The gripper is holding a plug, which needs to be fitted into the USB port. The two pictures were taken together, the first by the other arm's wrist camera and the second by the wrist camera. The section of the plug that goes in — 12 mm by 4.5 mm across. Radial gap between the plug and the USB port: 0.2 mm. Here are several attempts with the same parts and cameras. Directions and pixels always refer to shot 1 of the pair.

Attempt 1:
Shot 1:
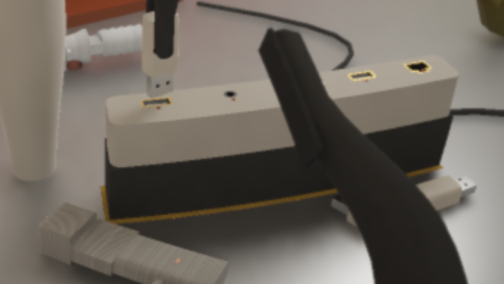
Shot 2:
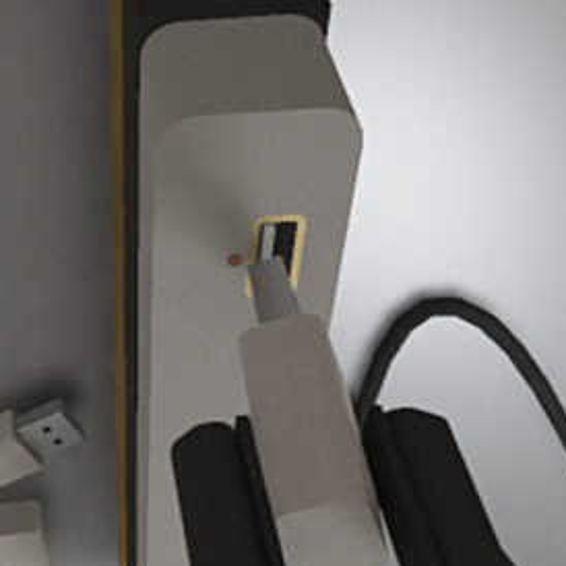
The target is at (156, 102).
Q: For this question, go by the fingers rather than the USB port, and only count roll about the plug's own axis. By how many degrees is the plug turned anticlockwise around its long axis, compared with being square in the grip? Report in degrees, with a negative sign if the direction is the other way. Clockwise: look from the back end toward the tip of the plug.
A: 21
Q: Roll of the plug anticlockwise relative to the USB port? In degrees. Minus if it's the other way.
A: 21
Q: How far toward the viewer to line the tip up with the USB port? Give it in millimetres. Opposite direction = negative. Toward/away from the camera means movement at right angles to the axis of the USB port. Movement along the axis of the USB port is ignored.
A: -0.4
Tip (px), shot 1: (159, 93)
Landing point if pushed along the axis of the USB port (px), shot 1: (159, 102)

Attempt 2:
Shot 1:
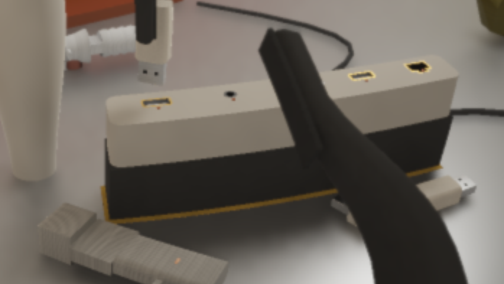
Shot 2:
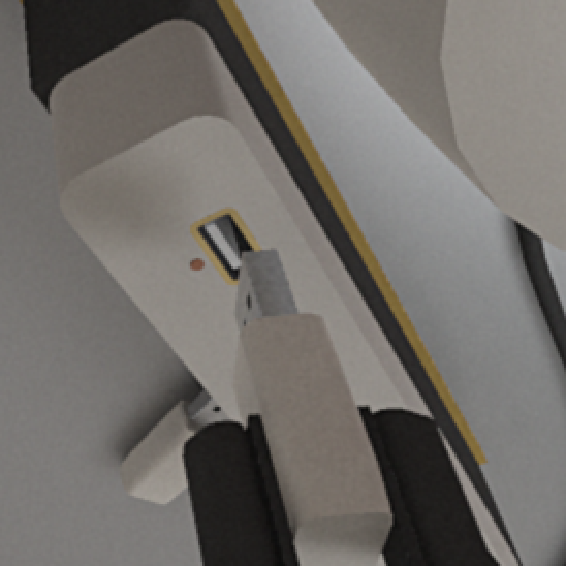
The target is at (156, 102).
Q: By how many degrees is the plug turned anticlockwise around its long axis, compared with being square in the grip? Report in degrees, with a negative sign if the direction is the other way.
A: 0
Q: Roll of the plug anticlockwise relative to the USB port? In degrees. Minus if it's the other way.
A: -28
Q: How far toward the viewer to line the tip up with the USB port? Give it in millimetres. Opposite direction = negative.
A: 1.9
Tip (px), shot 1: (151, 81)
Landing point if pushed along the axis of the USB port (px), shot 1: (151, 100)

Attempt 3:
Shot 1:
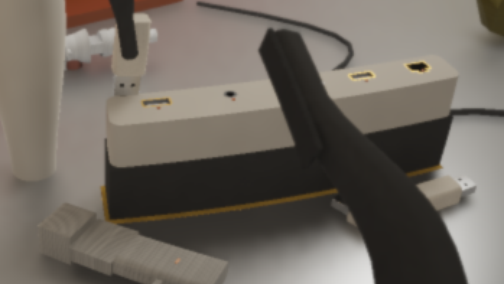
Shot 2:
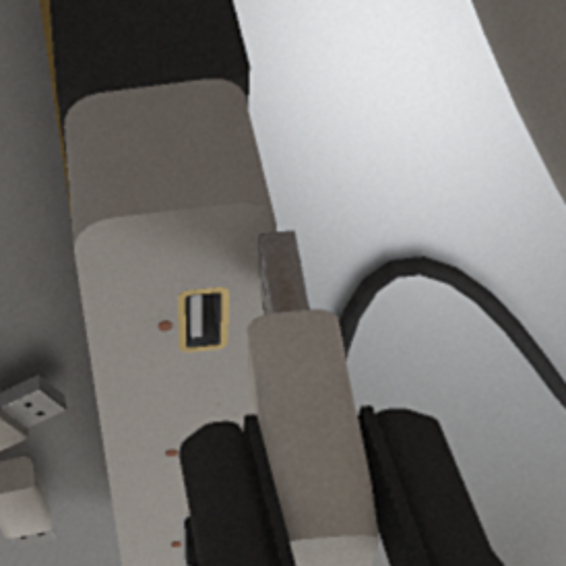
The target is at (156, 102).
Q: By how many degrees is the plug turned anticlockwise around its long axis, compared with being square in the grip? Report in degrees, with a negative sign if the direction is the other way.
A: 8
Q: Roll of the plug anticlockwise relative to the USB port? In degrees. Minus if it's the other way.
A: 4
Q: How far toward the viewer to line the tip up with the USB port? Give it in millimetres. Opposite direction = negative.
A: 6.8
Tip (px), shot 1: (125, 93)
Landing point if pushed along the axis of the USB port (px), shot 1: (125, 95)

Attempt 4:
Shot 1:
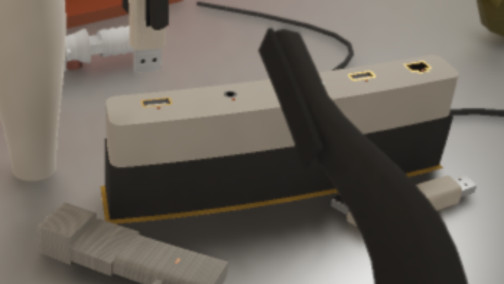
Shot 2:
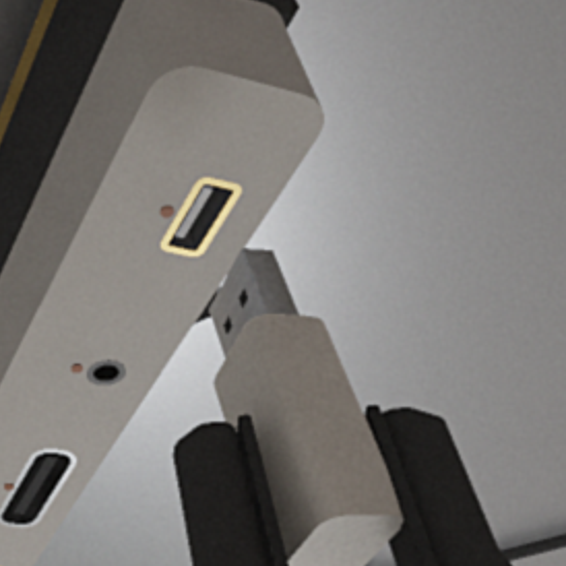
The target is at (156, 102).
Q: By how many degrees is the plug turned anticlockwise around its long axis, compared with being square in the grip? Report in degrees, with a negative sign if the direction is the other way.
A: -17
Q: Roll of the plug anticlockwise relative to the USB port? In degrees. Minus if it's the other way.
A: 6
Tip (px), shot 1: (147, 70)
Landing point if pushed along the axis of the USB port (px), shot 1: (147, 103)
